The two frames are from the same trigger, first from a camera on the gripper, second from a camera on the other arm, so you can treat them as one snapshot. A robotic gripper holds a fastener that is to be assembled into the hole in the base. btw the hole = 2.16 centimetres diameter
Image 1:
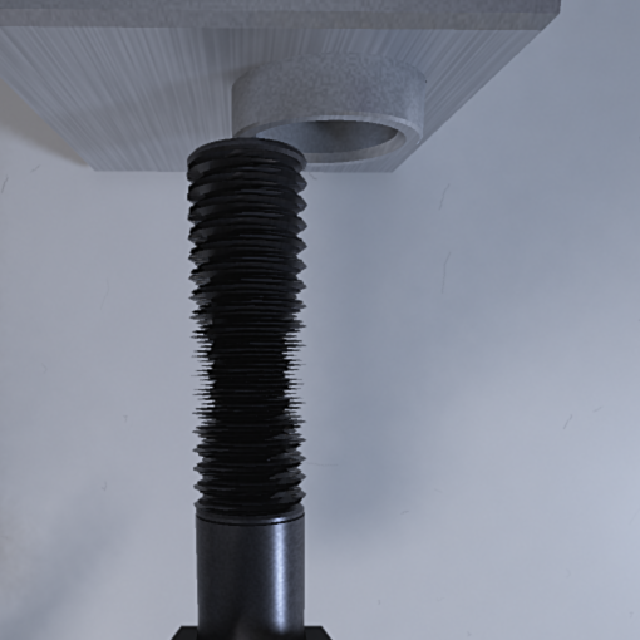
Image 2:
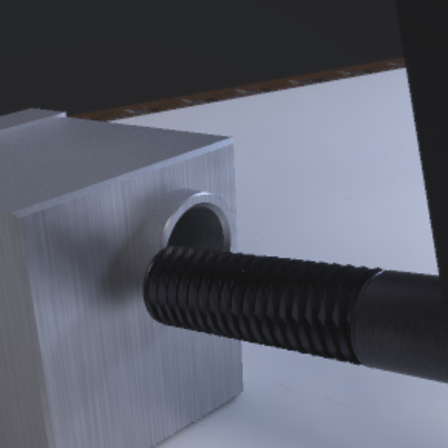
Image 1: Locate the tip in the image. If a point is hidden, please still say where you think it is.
[246, 159]
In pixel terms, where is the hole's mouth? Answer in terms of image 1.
[325, 144]
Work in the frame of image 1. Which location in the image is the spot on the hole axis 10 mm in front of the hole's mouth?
[323, 214]
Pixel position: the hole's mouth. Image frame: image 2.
[199, 250]
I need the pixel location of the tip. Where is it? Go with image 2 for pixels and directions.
[169, 285]
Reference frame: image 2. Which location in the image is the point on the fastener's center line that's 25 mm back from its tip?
[249, 298]
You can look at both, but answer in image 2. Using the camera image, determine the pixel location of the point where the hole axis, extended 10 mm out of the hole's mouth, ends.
[229, 258]
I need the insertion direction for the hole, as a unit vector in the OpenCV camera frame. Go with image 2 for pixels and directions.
[-0.67, -0.27, 0.69]
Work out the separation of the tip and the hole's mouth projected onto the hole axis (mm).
1
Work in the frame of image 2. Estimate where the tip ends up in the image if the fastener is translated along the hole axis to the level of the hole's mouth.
[166, 284]
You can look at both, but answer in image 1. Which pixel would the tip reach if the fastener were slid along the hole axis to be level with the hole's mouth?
[246, 152]
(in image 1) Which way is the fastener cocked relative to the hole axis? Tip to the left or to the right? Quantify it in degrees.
1° left
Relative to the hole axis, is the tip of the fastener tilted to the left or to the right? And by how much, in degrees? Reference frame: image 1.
1° left
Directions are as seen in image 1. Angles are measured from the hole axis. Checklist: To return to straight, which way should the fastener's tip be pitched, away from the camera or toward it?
The tip should be pitched 5° toward the camera.
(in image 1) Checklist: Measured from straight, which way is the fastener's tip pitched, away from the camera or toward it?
The tip is pitched 5° away from the camera.
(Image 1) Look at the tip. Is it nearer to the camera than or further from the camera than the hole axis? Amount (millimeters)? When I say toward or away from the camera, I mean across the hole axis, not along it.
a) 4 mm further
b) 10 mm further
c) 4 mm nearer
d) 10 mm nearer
a
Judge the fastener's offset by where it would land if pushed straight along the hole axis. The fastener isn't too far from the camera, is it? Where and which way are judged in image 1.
Yes, it is.
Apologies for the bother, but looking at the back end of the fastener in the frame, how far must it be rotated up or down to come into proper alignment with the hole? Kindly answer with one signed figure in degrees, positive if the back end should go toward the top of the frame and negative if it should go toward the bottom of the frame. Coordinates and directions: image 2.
-5°
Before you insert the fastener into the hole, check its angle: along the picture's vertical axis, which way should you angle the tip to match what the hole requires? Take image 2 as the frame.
Up
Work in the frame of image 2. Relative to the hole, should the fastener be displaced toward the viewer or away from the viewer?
Away from the viewer
